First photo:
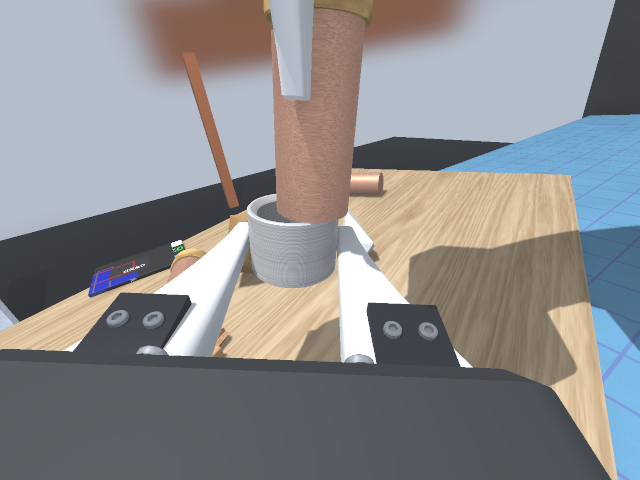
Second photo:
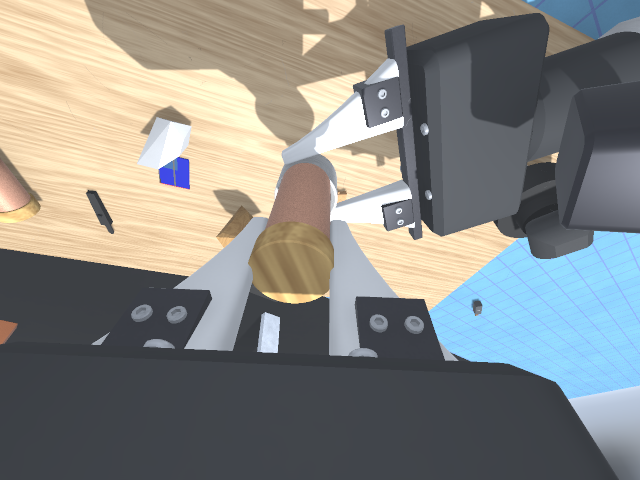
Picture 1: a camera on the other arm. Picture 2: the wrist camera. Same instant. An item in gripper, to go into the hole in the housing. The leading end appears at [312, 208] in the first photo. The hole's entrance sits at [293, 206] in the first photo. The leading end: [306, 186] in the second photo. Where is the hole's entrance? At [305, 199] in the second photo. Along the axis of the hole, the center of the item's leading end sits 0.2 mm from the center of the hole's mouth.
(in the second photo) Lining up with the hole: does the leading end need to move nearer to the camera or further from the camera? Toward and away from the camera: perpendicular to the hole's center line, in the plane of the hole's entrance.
further
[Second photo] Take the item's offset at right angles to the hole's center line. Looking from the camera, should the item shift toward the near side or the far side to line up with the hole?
Far side
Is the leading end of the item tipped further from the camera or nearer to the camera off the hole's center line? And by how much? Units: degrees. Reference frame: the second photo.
0.2° further
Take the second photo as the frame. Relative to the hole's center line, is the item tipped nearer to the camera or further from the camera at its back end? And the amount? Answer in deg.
0.2° nearer
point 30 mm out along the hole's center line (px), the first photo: [293, 113]
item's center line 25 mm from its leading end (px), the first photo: [314, 131]
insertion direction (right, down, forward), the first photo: [-0.04, 0.89, 0.46]
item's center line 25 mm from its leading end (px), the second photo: [301, 213]
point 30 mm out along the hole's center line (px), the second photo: [300, 233]
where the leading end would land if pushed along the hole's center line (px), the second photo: [306, 186]
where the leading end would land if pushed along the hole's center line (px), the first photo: [312, 209]
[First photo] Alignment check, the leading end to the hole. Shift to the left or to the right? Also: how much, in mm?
7 mm left
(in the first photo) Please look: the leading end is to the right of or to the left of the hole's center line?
right
